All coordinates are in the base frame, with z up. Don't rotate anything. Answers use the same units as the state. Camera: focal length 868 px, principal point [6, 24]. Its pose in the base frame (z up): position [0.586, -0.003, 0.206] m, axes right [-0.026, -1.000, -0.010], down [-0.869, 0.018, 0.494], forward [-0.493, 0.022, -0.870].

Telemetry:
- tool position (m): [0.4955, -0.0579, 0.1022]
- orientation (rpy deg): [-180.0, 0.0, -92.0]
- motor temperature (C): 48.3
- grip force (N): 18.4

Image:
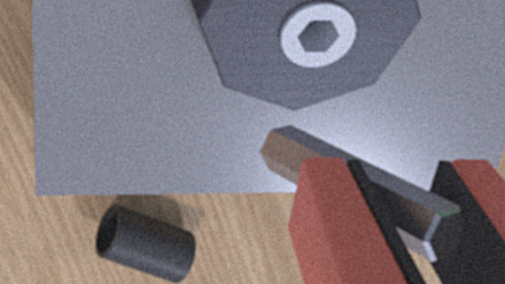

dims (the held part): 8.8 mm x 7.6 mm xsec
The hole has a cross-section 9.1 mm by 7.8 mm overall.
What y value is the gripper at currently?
-0.0579 m
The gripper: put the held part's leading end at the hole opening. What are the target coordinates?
[0.4956, -0.0762, 0.0650]
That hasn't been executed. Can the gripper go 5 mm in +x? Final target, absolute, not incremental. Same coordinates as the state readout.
[0.5005, -0.0579, 0.1022]
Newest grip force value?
18.4 N
